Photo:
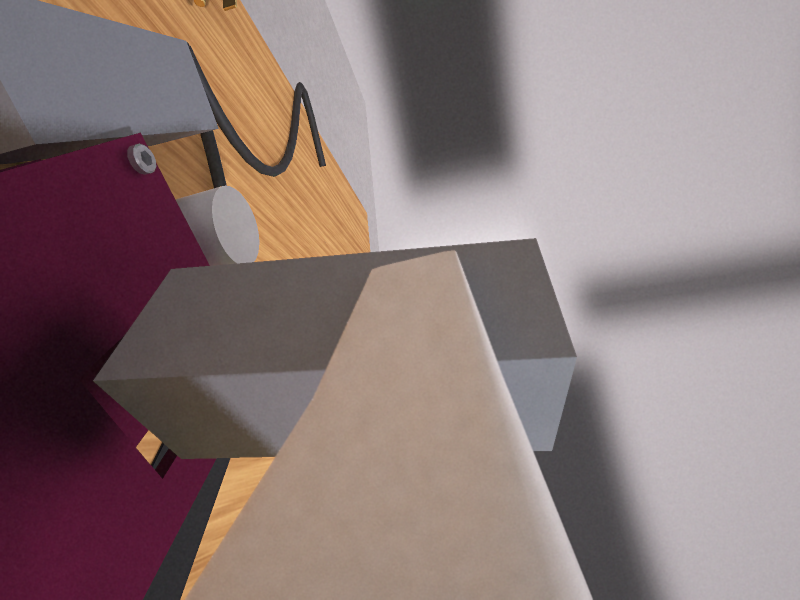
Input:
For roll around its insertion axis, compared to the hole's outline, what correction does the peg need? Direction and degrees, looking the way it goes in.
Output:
Clockwise 12.4°

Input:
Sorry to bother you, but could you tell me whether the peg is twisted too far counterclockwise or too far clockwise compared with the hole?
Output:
Counterclockwise

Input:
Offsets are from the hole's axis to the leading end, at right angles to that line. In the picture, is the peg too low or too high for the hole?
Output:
It's too high in the picture.

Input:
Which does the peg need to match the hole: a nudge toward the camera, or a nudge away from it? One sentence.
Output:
It needs a nudge away from the camera.

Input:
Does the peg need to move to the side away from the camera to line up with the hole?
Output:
Yes

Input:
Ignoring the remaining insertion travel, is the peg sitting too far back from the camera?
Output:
No.

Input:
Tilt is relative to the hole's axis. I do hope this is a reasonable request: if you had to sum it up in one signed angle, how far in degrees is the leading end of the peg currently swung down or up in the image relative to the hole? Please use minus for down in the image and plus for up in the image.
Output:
+4.9°

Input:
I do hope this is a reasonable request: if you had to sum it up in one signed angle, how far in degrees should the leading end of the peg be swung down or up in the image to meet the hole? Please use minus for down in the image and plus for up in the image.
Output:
-4.9°

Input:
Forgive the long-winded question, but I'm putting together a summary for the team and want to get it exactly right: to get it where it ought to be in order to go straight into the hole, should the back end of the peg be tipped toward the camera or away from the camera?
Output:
Toward
